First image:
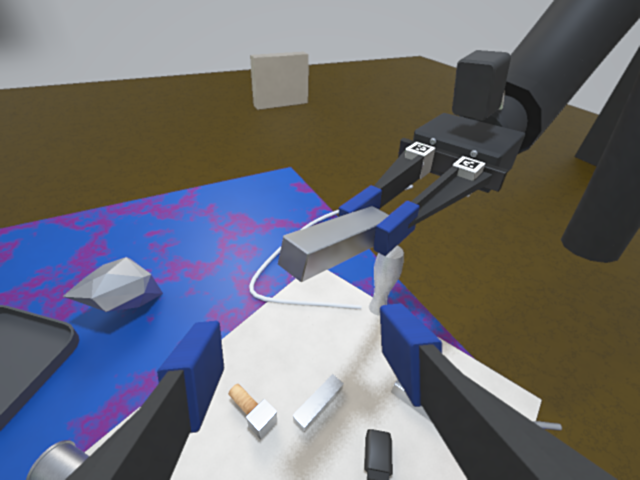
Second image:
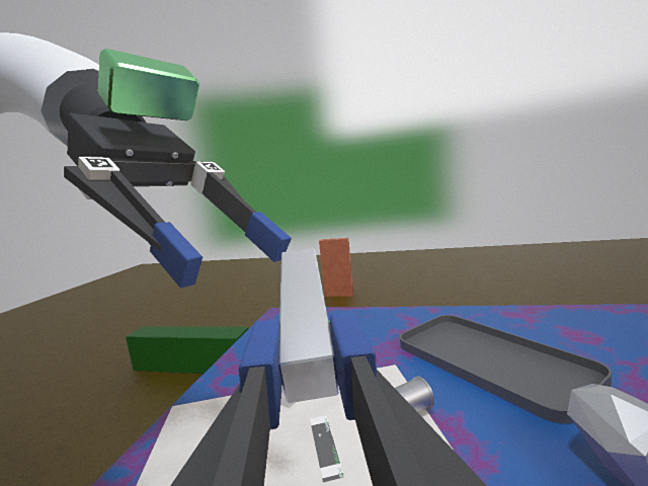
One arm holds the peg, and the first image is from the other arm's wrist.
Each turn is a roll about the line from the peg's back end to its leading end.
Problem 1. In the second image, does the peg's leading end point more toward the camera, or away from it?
away

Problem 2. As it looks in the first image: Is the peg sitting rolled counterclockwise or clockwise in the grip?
clockwise

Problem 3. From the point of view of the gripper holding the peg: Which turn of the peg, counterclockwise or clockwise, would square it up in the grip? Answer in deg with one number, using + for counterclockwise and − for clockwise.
-4
